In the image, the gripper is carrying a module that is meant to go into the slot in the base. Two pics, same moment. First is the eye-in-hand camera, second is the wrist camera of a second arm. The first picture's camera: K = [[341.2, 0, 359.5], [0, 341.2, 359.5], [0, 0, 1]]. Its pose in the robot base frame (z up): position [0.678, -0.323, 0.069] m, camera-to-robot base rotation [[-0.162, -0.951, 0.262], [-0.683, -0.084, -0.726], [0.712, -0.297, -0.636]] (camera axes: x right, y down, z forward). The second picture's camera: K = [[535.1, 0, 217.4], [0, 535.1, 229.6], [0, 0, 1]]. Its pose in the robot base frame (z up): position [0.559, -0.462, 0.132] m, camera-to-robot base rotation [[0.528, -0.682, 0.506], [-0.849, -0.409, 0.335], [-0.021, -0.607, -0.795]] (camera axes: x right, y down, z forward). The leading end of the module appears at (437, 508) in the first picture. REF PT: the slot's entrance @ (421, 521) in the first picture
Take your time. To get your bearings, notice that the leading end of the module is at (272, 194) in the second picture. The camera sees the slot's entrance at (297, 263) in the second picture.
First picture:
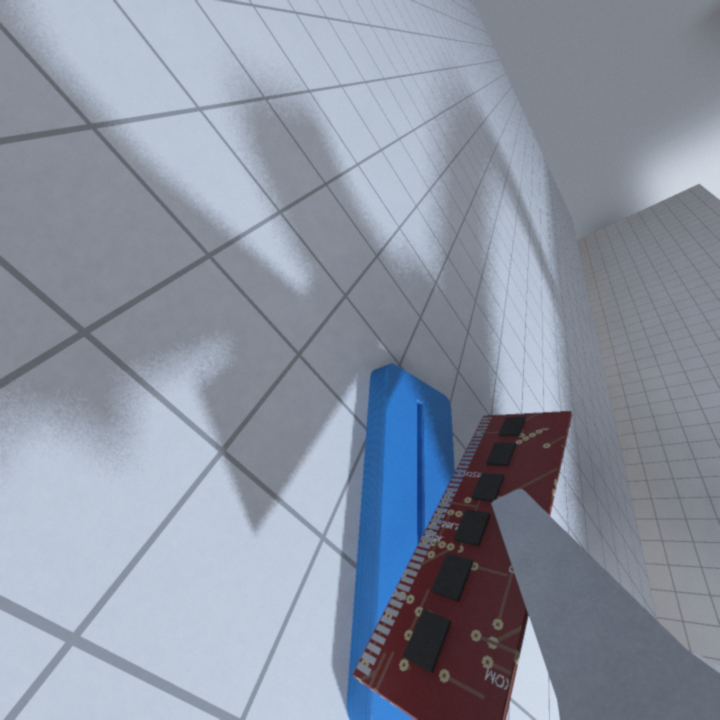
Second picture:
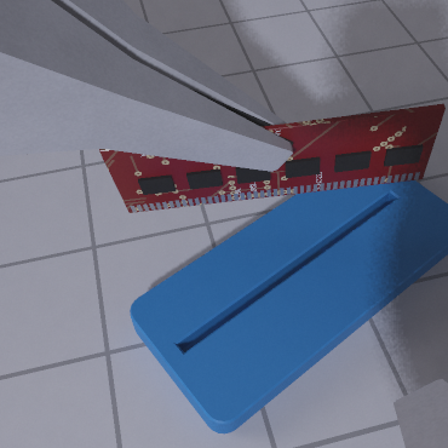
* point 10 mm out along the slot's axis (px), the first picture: (445, 522)
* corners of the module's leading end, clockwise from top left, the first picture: (481, 418), (482, 422), (360, 666), (357, 662)
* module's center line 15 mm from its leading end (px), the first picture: (485, 515)
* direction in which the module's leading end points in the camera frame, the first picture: [-0.70, 0.16, 0.69]
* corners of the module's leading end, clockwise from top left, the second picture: (136, 208), (413, 176), (414, 180), (136, 212)
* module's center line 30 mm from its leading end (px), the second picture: (267, 128)
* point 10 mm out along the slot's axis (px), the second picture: (300, 244)
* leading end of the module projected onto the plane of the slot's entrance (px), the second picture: (269, 229)
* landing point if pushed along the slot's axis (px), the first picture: (392, 509)

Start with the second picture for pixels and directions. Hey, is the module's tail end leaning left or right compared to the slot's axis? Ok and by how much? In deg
left, 5 deg

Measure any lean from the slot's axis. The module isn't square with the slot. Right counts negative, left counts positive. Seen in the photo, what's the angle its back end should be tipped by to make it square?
-5°

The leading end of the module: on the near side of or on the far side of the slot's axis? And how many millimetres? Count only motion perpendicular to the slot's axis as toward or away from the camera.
far side, 12.1 mm

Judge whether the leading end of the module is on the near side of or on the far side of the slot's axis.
far side

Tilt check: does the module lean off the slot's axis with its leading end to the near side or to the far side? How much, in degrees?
far side, 7 deg

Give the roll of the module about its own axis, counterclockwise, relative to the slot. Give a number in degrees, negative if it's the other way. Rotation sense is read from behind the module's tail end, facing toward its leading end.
-36

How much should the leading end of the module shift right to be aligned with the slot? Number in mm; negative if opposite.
10.5
